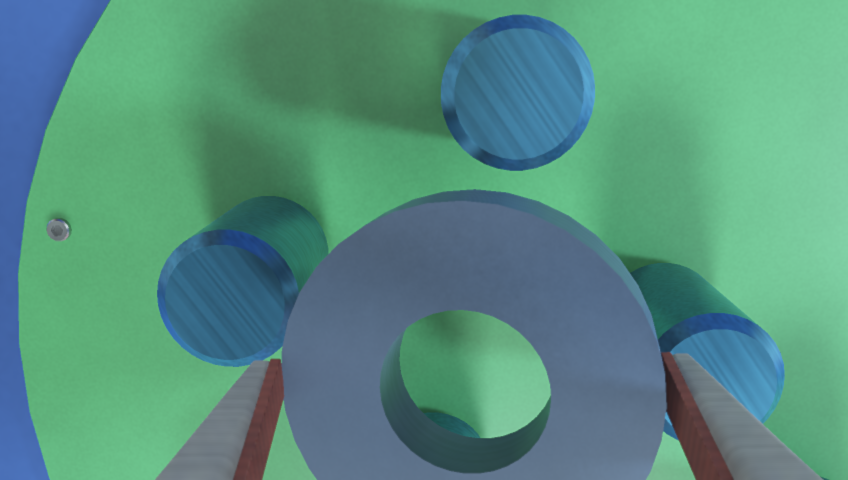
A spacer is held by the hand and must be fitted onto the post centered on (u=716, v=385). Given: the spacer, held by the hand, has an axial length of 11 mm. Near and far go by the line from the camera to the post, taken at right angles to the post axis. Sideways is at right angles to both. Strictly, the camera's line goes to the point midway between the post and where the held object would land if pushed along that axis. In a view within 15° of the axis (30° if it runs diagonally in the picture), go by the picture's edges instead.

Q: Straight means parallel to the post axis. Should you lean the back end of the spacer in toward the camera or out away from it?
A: away

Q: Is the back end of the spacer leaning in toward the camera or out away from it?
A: toward

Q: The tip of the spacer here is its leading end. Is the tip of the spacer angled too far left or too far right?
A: Too far right

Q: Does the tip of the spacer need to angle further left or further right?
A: Further left

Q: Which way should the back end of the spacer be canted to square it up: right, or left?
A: It should be canted right.

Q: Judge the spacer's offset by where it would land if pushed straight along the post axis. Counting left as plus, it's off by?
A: 31.7 mm

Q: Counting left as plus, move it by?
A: -31.7 mm

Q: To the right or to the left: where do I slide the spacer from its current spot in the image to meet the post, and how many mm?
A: To the right, 31.7 mm

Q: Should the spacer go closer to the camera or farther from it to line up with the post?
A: Farther

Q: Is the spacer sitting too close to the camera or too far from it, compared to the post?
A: Too close

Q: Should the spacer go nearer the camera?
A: No
